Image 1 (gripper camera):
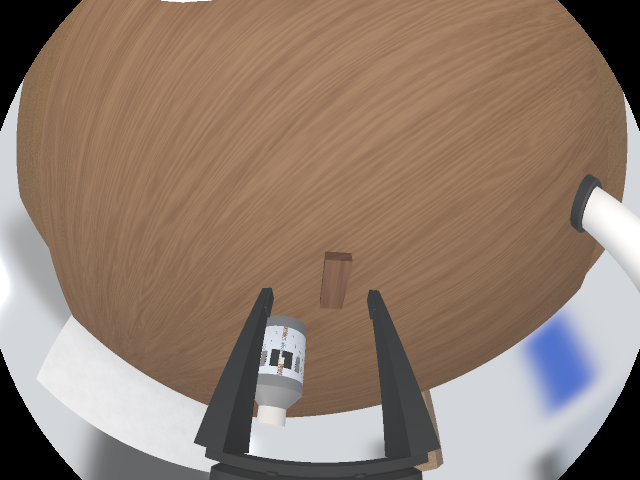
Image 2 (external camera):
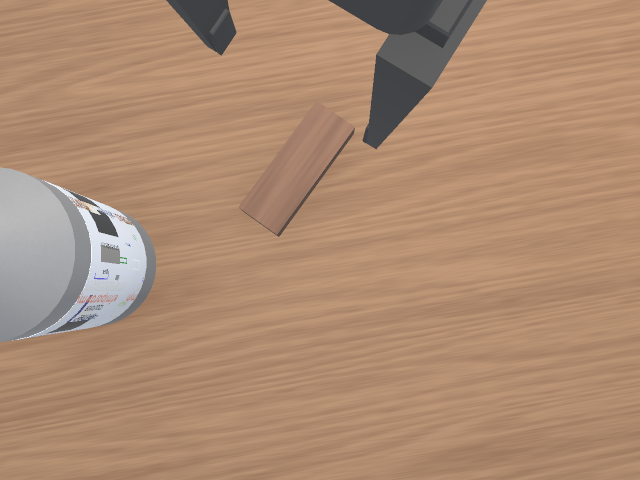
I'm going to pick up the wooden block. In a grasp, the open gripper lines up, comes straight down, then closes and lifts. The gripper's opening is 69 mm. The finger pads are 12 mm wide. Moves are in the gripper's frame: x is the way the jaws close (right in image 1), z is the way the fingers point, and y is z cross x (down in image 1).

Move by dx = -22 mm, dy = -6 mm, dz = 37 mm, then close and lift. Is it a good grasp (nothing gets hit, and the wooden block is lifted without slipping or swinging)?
No

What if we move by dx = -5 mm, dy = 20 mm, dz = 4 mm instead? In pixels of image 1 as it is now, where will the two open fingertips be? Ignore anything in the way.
[271, 305] and [357, 307]
